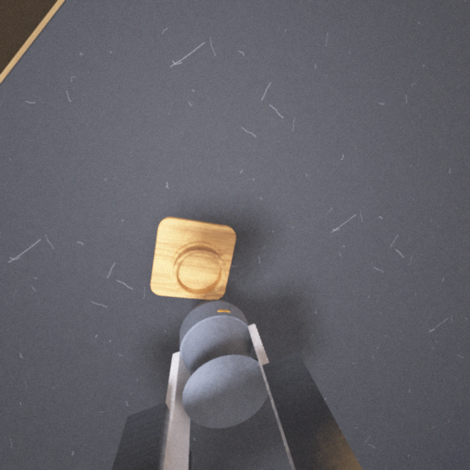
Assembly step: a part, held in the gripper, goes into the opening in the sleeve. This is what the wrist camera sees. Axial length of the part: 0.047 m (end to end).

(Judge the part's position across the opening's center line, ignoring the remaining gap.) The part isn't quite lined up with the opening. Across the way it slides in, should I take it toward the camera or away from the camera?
toward
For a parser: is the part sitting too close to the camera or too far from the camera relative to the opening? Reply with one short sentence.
It is too far from the camera.
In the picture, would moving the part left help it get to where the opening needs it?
Yes
